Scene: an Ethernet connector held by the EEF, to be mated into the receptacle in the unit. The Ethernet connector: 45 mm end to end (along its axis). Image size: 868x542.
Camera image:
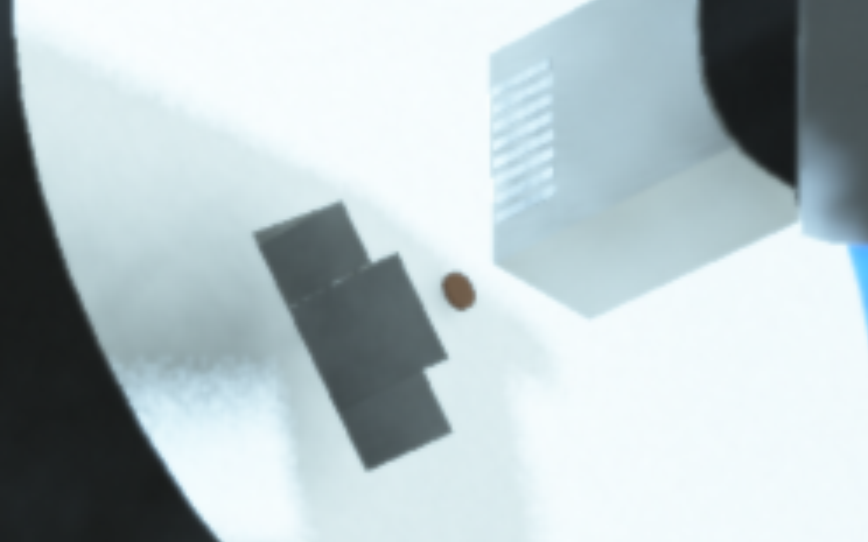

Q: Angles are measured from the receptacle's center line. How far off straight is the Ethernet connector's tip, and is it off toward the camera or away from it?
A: 2°, toward the camera

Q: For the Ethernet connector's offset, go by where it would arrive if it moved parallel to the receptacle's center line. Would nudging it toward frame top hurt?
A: Yes

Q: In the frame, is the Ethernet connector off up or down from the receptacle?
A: up

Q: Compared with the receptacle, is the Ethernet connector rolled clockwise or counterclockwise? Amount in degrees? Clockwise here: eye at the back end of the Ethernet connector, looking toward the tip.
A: Clockwise, 38°

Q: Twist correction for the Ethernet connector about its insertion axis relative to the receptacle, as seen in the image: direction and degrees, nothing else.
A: counterclockwise 38°

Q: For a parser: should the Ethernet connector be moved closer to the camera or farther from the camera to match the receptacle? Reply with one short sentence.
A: It should be moved closer to the camera.

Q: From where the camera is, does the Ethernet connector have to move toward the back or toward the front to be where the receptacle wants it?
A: front
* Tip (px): x=534, y=188
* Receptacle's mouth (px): x=353, y=334
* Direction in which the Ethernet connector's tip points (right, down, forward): [-0.68, 0.37, 0.64]
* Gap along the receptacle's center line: 10.2 mm
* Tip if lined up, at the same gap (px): x=511, y=252
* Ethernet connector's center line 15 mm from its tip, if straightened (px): x=785, y=56
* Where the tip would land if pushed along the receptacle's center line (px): x=378, y=271
